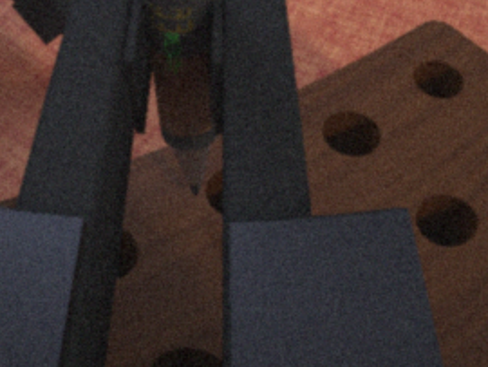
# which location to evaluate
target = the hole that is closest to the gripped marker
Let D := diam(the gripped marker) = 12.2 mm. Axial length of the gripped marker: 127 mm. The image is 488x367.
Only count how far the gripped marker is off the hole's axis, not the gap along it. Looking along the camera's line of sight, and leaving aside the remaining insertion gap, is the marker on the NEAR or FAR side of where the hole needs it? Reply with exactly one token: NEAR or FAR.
NEAR

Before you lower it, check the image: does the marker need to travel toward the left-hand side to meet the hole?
No

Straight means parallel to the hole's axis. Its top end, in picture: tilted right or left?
left

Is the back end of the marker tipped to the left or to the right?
left
